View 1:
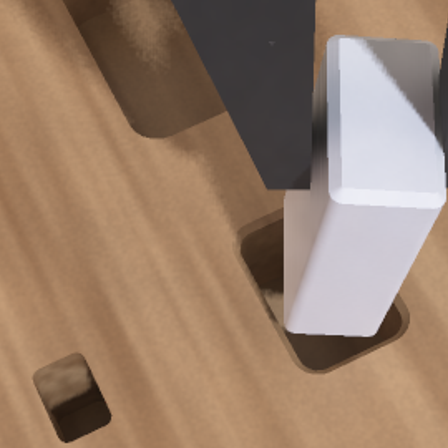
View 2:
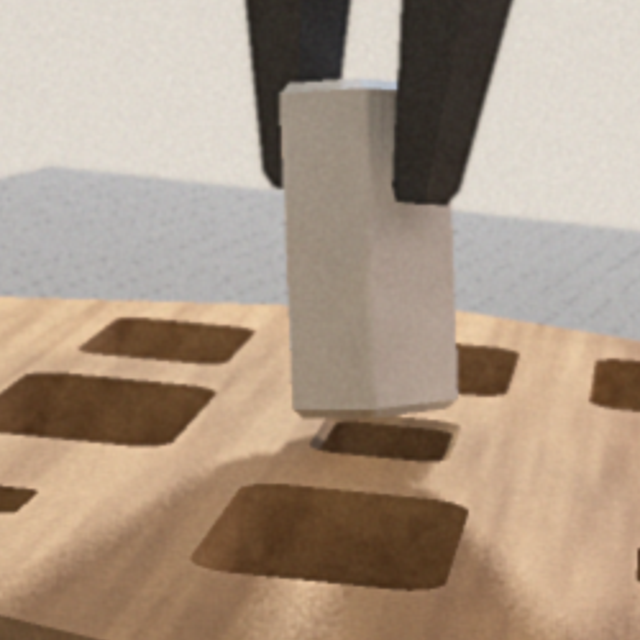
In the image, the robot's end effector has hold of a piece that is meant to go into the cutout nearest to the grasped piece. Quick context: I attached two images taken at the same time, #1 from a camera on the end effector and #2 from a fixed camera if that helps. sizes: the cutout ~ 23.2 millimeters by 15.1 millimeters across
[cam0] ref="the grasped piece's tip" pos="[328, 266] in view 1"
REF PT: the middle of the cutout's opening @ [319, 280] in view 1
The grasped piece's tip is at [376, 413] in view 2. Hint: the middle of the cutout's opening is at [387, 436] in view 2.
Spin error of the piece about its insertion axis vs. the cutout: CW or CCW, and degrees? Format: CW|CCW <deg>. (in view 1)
CW 26
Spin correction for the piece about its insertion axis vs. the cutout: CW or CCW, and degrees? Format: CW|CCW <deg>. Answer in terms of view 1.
CCW 26
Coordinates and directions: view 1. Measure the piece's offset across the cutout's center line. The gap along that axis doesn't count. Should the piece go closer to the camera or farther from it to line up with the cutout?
Closer
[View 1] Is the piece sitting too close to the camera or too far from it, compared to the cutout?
Too far
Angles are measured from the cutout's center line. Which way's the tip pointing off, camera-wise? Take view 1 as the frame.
Away from the camera.
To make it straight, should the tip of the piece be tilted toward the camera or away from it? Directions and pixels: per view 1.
The tip should be tilted 4° toward the camera.
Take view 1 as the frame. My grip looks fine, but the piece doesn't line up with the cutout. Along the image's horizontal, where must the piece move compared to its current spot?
To the left of it.
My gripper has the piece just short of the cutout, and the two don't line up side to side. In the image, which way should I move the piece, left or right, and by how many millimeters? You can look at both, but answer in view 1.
Left, 1.3 mm
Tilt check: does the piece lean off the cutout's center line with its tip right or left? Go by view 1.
left
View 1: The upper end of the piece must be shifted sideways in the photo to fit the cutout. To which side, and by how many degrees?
Left, 10°
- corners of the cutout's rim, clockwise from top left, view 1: [232, 237], [329, 192], [409, 325], [308, 374]
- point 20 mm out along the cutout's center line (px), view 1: [315, 206]
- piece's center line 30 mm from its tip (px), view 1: [370, 158]
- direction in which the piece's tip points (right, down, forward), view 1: [-0.10, 0.36, 0.93]
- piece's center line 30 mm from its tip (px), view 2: [367, 166]
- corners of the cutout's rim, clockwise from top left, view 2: [338, 412], [455, 423], [439, 461], [314, 449]
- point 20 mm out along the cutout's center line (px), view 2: [400, 274]
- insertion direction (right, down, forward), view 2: [-0.08, 0.96, 0.28]
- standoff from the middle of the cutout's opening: 2.7 mm
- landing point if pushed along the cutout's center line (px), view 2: [374, 434]
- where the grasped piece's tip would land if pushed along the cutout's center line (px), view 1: [329, 275]
